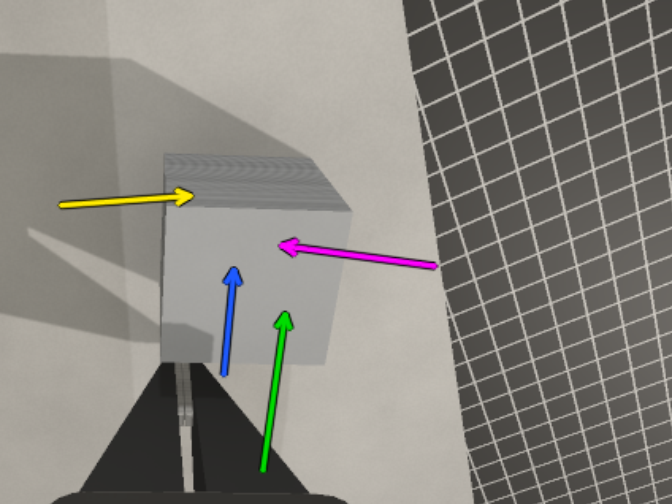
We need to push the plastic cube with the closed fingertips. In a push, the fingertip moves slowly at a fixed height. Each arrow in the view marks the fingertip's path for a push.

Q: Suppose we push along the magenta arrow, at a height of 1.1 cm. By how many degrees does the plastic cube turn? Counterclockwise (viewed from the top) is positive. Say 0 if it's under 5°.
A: 0
